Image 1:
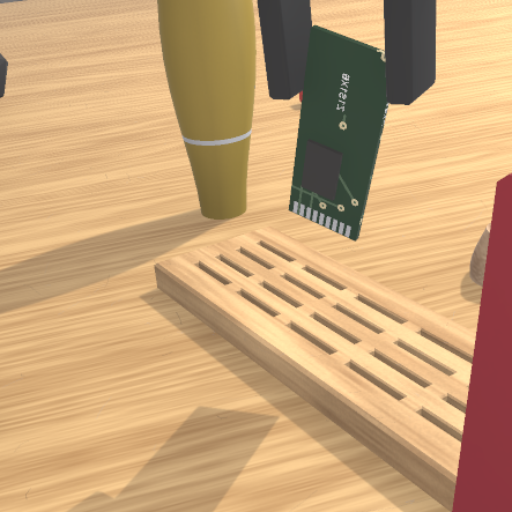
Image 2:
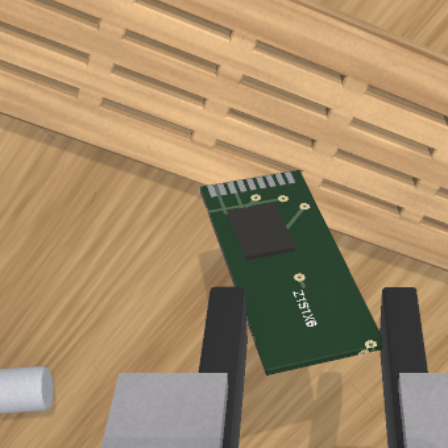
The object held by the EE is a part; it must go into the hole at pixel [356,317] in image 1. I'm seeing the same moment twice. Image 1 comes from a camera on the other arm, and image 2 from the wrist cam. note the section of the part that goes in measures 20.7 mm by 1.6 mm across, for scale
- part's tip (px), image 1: (322, 224)
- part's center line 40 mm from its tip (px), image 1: (347, 82)
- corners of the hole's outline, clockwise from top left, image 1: (331, 305), (336, 303), (383, 330), (378, 332)
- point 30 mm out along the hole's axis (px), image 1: (358, 218)
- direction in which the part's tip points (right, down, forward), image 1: [-0.04, 0.58, 0.82]
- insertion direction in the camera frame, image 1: [0.07, 0.80, 0.60]
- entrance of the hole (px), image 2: (285, 97)
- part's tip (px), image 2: (250, 180)
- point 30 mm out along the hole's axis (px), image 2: (287, 155)
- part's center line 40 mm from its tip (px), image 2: (310, 320)
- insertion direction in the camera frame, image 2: [-0.04, -0.54, 0.84]
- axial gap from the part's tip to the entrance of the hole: 29.2 mm
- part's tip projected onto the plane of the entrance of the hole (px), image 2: (252, 121)
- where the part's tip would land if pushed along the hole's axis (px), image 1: (323, 320)

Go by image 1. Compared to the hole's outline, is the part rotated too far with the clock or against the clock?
against

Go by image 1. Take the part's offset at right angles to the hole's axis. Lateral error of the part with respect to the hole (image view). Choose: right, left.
Left

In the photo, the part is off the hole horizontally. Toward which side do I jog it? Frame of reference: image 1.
The right side

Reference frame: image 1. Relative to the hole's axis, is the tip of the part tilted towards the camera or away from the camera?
away

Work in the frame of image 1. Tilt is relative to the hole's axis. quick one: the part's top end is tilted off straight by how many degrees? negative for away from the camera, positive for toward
+17.2°

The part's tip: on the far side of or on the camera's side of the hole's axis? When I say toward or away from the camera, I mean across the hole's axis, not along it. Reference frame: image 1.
camera's side

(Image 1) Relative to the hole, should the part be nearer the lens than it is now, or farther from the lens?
Farther

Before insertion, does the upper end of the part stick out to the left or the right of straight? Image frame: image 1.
right

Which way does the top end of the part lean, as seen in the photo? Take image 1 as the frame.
Right
